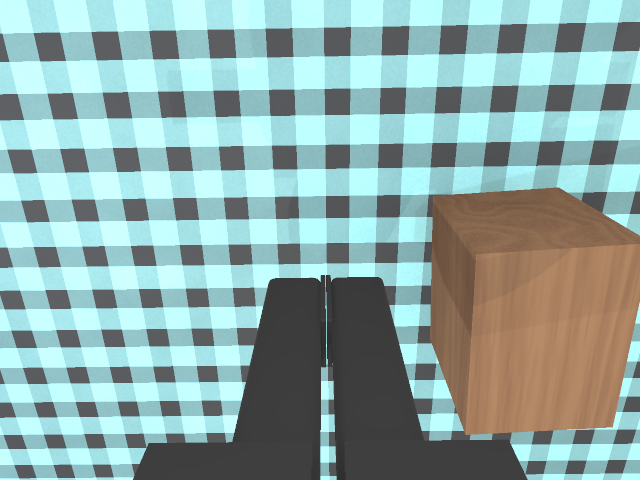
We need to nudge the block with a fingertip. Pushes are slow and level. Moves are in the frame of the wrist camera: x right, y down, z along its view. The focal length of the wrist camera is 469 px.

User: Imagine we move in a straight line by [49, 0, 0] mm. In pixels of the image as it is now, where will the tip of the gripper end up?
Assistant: [505, 295]

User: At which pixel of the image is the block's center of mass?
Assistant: [515, 302]

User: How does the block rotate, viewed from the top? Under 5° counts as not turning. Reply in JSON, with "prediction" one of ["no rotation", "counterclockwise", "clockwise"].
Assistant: {"prediction": "clockwise"}

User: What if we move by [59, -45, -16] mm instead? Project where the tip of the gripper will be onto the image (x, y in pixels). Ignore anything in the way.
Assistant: [575, 112]

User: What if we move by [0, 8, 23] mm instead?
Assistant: [325, 313]
